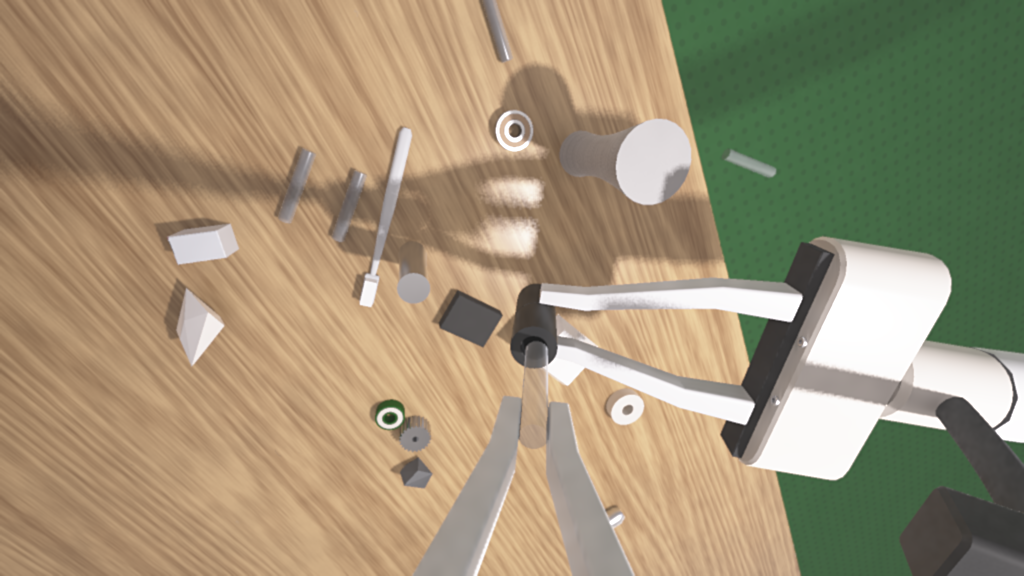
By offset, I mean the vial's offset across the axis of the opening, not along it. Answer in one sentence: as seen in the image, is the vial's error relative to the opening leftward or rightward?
Its error is rightward.
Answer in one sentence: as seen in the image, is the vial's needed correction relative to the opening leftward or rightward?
Its needed correction is leftward.
